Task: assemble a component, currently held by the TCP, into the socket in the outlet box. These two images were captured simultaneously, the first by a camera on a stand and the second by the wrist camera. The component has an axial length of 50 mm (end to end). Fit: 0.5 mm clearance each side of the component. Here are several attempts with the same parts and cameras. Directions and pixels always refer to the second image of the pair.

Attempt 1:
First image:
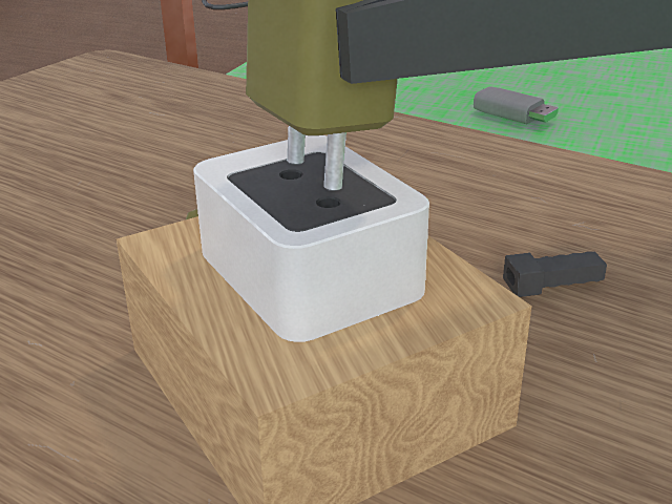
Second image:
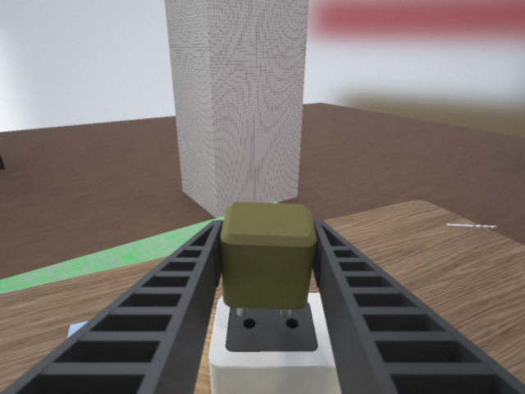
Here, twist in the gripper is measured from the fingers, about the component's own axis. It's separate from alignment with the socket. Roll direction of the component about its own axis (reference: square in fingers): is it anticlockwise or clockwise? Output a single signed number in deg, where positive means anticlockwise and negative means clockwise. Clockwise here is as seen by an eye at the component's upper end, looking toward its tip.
0

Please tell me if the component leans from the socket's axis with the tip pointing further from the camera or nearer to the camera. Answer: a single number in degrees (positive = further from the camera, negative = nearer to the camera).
6
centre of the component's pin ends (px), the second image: (263, 313)

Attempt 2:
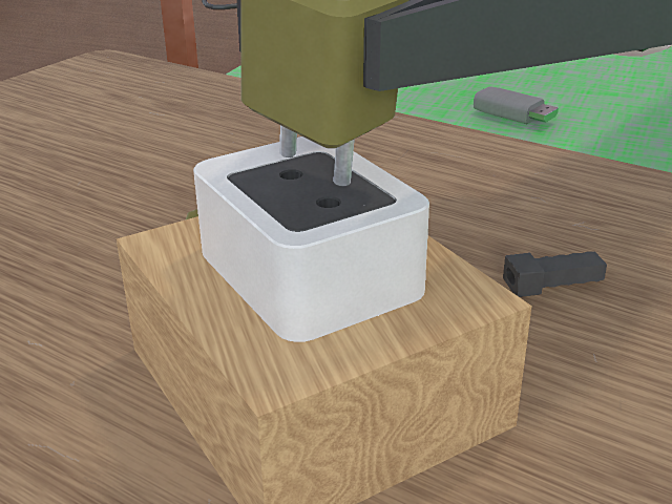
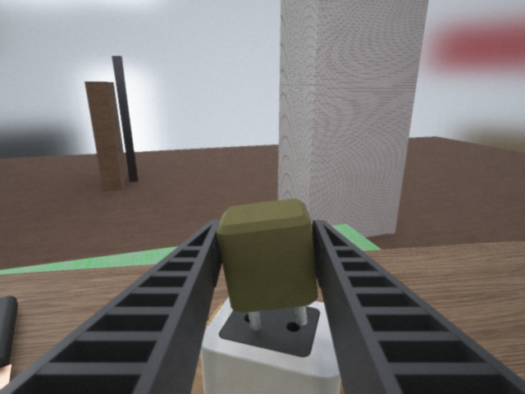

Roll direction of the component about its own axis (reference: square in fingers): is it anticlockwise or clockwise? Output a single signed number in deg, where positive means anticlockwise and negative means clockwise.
0

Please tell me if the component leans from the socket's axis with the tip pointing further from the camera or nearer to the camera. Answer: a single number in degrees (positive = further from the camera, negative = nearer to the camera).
-2
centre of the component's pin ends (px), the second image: (279, 325)

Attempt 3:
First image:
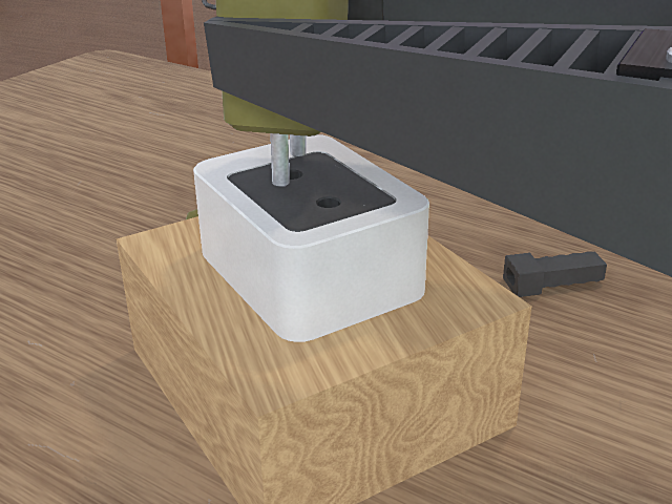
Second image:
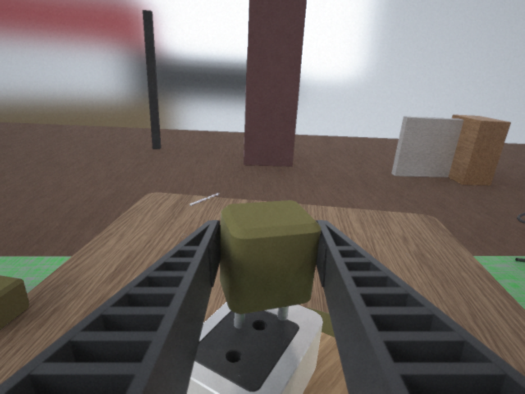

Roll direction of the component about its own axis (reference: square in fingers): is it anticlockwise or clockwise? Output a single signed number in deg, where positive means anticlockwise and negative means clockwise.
18

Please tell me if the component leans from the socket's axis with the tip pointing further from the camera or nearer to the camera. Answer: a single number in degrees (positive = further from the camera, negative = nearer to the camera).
0
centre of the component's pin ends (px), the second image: (261, 321)

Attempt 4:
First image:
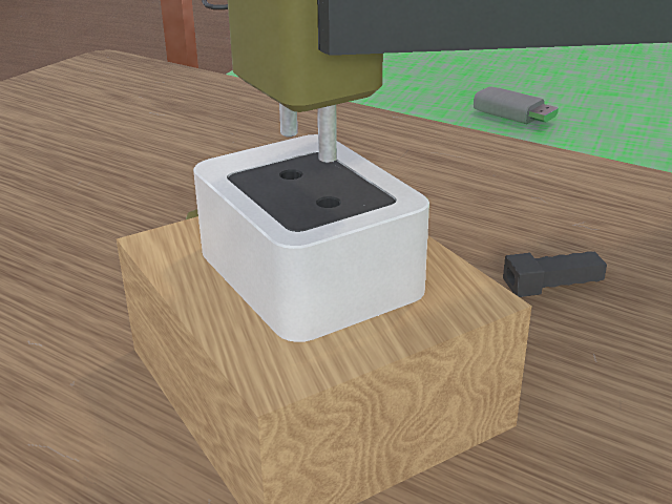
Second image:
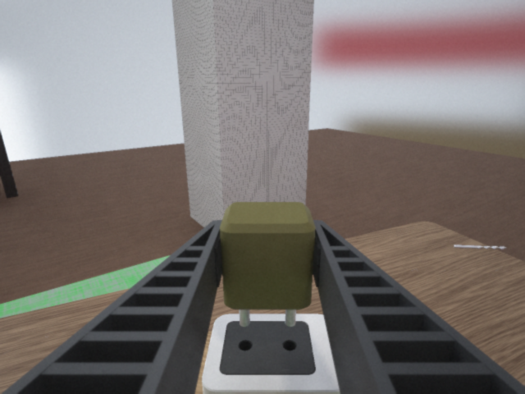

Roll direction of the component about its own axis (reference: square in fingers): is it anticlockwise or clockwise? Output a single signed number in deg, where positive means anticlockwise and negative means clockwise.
0

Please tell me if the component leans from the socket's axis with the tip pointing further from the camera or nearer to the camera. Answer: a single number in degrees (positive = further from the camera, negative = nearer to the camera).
0
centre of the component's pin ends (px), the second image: (267, 323)

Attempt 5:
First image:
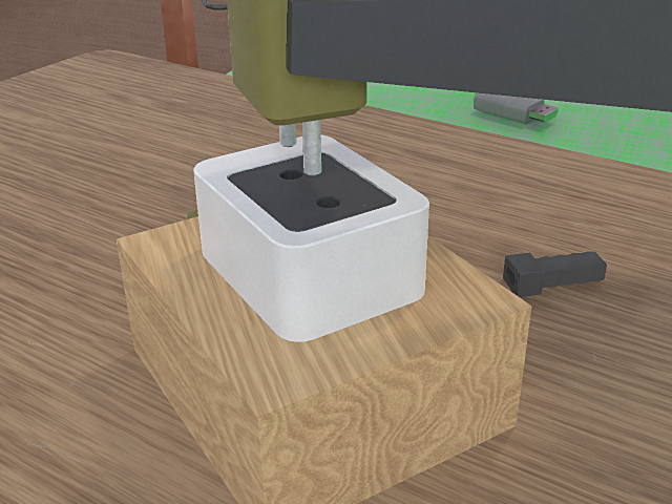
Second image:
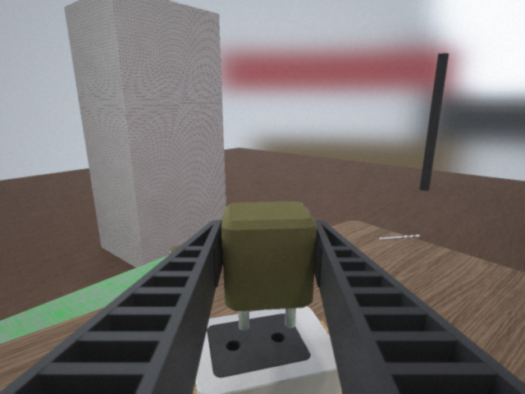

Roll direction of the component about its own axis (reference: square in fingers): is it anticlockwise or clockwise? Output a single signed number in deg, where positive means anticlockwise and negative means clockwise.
5

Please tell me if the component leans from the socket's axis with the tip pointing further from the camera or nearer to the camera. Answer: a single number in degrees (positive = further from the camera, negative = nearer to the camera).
0
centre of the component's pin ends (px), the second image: (267, 326)
